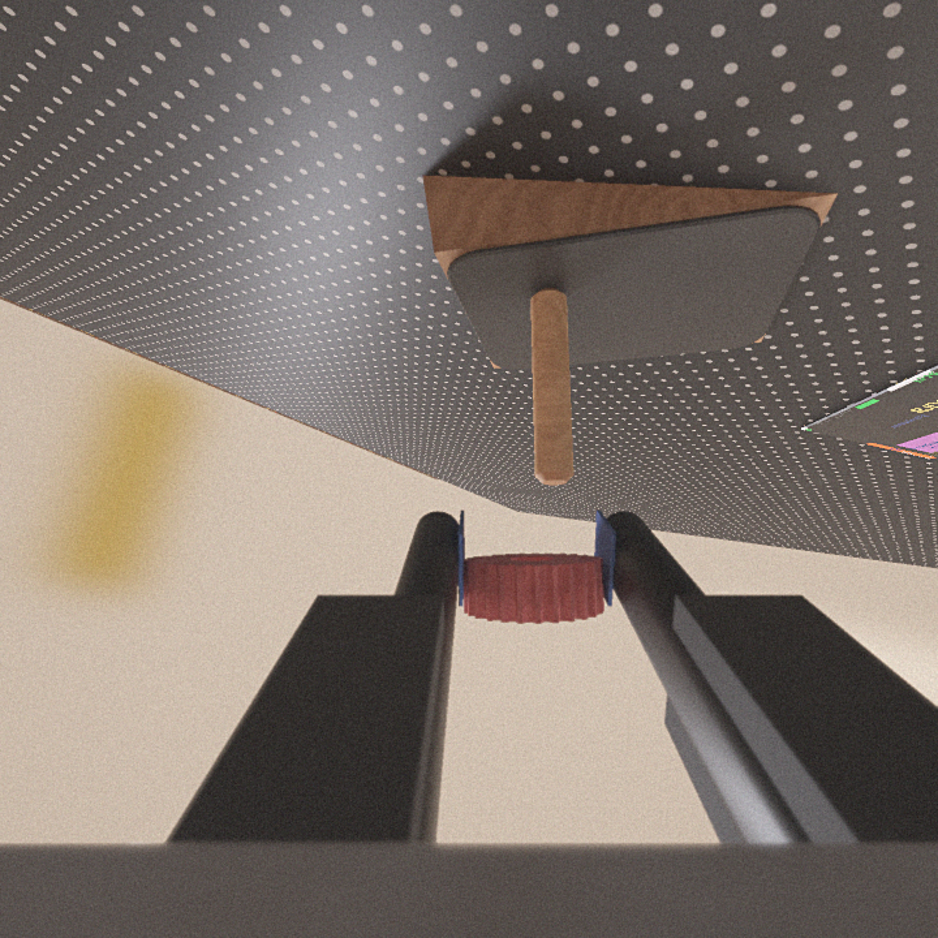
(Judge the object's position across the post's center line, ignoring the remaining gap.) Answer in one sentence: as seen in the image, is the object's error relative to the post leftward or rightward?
Its error is leftward.

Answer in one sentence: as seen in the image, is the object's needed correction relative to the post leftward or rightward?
Its needed correction is rightward.

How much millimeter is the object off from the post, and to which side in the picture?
7 mm to the left

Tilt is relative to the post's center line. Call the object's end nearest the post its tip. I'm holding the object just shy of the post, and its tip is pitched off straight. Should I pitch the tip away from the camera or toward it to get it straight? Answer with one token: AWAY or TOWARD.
AWAY

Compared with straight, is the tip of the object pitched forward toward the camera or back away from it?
The tip is pitched forward toward the camera.
